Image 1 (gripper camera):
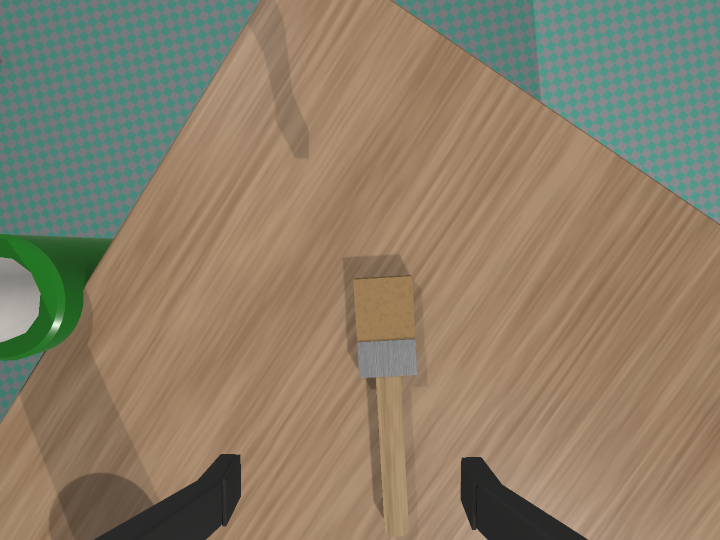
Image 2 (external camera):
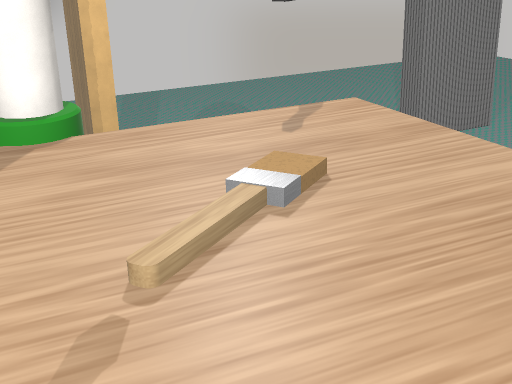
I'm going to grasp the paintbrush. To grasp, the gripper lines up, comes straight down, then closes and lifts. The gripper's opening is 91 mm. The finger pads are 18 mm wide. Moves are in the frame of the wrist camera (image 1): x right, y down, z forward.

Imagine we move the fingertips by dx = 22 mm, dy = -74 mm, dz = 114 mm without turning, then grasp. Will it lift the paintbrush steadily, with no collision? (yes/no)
yes

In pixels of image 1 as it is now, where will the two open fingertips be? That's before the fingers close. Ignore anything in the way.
(322, 285) and (448, 287)
